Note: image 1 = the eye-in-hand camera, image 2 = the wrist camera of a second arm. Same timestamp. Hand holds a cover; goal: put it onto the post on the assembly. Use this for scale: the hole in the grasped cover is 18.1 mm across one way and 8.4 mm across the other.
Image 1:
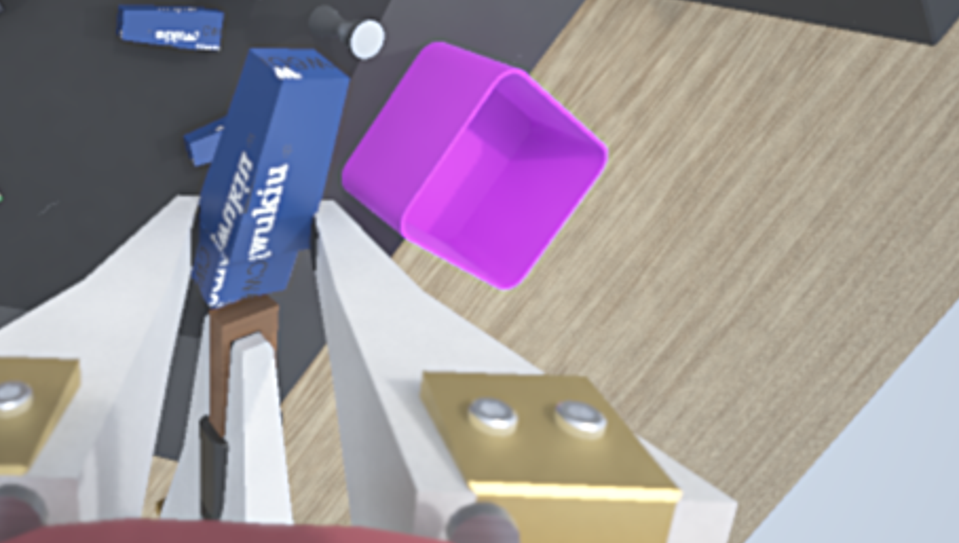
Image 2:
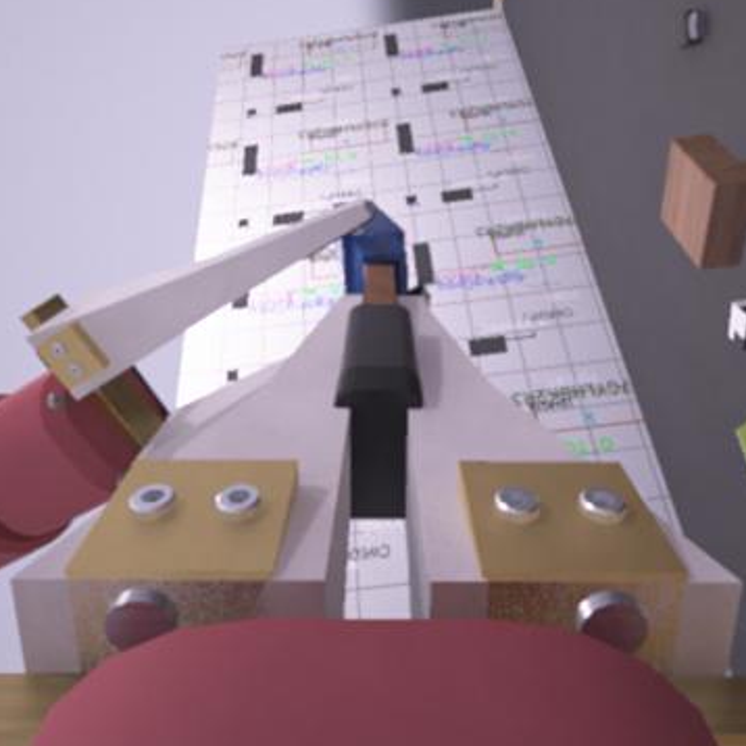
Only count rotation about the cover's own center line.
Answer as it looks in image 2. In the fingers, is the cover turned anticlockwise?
no

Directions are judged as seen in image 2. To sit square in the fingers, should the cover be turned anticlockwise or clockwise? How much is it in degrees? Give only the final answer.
30 degrees anticlockwise

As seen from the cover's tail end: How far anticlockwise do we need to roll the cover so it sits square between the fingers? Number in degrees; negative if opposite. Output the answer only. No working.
-30
